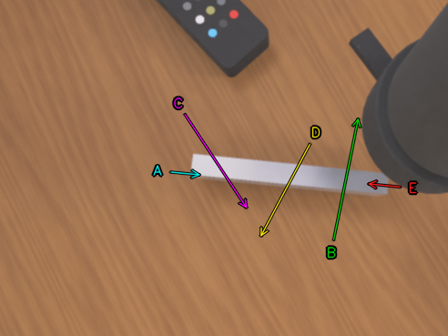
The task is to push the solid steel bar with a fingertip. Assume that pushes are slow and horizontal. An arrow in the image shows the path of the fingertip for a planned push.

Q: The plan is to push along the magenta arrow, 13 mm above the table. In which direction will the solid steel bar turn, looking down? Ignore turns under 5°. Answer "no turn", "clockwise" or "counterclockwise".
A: counterclockwise
